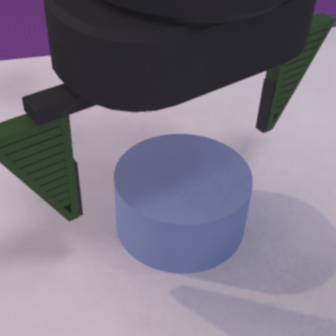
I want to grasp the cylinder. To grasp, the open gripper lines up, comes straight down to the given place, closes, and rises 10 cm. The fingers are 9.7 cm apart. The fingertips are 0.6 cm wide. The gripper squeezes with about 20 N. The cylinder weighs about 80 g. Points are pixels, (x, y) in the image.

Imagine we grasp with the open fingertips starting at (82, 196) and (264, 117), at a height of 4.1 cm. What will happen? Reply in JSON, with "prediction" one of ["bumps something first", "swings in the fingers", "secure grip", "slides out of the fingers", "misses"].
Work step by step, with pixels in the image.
Way in: clear.
Between the pads: nothing. They close 1.1 cm short of it.
Answer: {"prediction": "misses"}
